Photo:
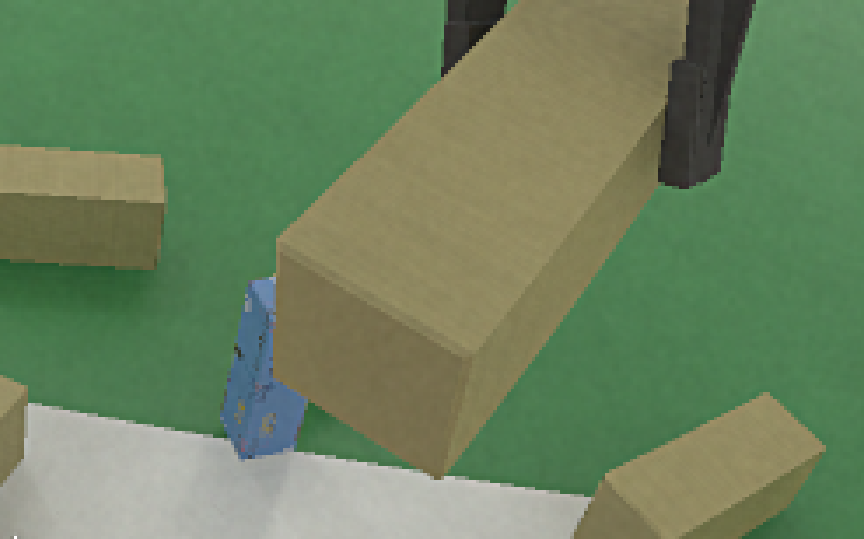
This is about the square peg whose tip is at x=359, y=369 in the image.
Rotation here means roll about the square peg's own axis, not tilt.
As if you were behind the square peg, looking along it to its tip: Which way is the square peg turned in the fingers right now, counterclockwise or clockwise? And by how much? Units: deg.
Counterclockwise, 18 deg

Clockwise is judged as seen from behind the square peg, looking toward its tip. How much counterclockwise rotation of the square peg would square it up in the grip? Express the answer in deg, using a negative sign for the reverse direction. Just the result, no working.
-18
